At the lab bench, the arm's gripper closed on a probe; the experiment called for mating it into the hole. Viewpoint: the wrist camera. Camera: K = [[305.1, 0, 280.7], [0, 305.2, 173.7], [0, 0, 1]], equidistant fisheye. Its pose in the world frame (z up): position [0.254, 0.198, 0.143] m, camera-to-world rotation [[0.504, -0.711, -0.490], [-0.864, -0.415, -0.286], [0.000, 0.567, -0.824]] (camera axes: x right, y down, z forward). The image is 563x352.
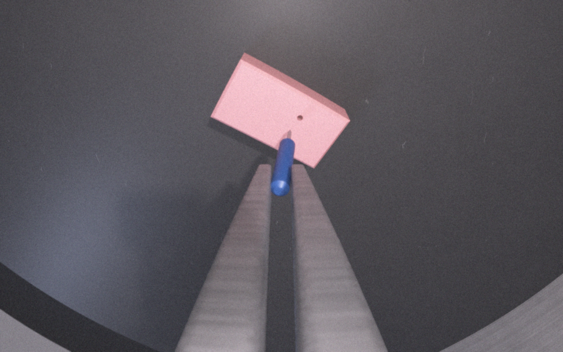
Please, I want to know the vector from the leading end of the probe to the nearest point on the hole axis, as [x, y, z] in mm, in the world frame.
[7.8, -1.9, 0.0]

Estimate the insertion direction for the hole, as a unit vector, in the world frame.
[0.00, 0.00, -1.00]

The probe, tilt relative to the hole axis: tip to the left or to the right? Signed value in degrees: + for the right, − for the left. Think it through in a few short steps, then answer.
Tip at (290, 129)
50 mm back along its center line: (281, 180)
If it were straight, that would be at (293, 181)
The difference has a component of 11.9 px to the left
At about 2.31 px/mm, that's 11.9 / 2.31 = 5.2 mm
Its tail end leans asin(5.2 / 50) = 6° that way, so its tip points to the right
=> +6

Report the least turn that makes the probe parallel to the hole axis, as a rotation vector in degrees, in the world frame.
[5, 3, 0]

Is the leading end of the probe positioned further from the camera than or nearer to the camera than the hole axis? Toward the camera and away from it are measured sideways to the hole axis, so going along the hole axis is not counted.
further

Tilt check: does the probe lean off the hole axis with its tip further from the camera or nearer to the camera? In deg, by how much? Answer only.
further, 1 deg

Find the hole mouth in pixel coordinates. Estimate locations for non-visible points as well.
(299, 117)

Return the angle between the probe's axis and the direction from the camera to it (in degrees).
26 deg

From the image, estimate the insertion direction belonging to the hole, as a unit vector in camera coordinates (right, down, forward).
[0.00, -0.57, 0.82]

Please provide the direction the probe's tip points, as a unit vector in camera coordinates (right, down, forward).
[0.10, -0.56, 0.82]

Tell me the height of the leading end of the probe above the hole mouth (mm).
3.8 mm

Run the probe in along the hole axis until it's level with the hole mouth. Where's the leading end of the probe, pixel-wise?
(290, 126)
